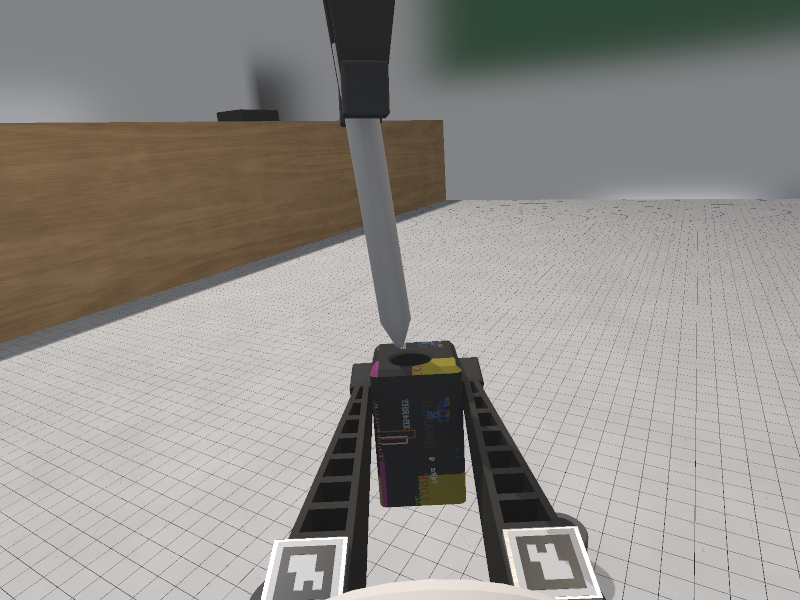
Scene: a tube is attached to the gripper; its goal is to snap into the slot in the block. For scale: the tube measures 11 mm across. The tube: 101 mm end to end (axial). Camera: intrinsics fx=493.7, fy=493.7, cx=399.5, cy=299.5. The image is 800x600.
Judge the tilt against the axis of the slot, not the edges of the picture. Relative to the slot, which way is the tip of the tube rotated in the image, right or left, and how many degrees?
Right, 5 degrees
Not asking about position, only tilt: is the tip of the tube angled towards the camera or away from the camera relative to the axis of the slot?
away
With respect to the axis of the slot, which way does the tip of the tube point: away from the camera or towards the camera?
away
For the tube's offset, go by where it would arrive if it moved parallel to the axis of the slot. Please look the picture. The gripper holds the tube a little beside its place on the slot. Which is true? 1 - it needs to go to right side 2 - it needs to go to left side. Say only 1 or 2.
1
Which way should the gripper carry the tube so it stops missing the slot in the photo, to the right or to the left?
It should carry it to the right.
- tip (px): [399, 346]
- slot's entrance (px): [410, 358]
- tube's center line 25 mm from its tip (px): [388, 279]
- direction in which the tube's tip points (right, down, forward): [0.15, 0.95, 0.26]
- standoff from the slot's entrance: 4 mm
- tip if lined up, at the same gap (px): [409, 346]
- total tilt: 6°
